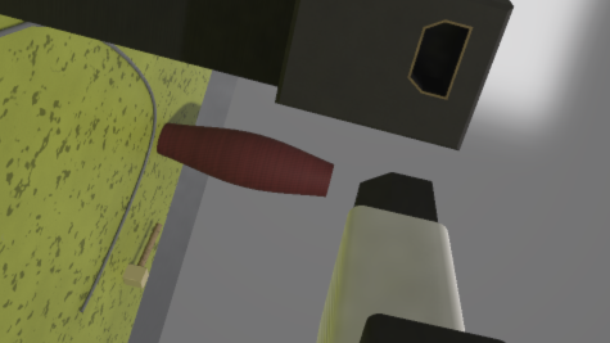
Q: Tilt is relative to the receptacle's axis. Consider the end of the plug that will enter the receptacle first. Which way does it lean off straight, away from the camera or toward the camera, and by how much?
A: Away from the camera, 5°

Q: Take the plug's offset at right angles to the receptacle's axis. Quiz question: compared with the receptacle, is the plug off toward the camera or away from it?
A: Away from it

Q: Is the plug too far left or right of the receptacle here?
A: left

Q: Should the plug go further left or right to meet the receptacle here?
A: right
